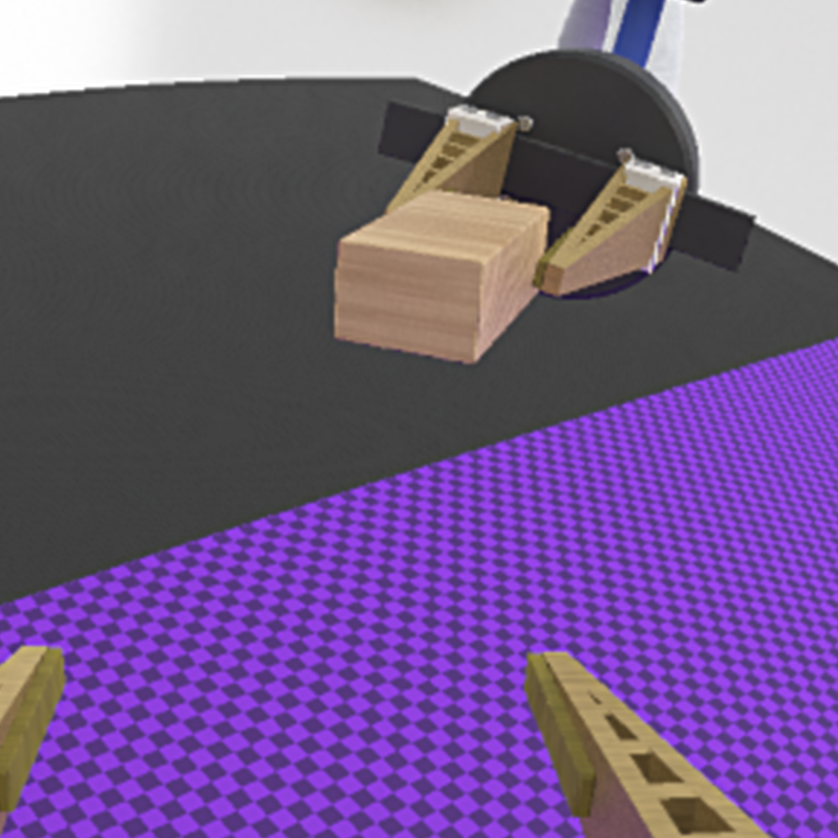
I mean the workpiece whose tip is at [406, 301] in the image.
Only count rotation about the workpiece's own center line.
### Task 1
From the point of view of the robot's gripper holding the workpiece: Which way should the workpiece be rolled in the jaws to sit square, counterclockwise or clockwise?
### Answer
Counterclockwise
